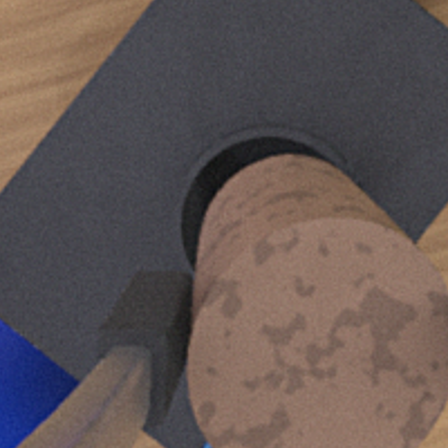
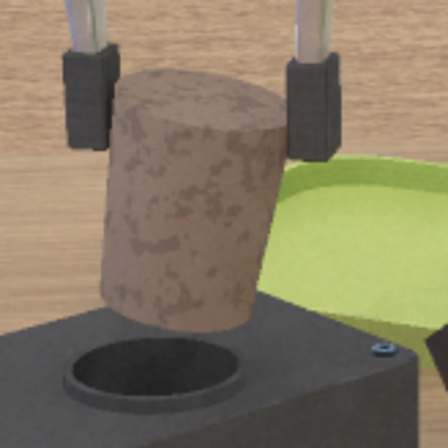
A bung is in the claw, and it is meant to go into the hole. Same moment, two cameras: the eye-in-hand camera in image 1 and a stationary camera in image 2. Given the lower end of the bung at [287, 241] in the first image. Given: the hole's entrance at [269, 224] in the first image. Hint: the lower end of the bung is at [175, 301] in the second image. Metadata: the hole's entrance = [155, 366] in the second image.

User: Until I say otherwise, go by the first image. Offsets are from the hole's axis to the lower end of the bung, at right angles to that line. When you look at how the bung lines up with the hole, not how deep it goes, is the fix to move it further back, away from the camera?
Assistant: Yes
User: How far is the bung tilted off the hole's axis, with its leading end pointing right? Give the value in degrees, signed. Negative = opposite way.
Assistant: -10.5
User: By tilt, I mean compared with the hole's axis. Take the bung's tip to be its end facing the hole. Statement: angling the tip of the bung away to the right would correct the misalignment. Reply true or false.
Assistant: true
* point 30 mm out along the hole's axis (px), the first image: [250, 300]
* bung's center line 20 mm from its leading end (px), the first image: [306, 294]
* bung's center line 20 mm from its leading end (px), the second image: [191, 193]
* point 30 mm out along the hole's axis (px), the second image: [148, 201]
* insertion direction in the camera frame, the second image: [0.01, 0.92, 0.40]
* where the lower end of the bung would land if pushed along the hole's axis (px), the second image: [178, 364]
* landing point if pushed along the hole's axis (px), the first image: [291, 216]
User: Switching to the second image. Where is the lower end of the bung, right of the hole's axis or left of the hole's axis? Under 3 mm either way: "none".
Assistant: right
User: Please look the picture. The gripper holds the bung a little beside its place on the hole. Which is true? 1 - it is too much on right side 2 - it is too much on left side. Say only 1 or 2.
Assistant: 1
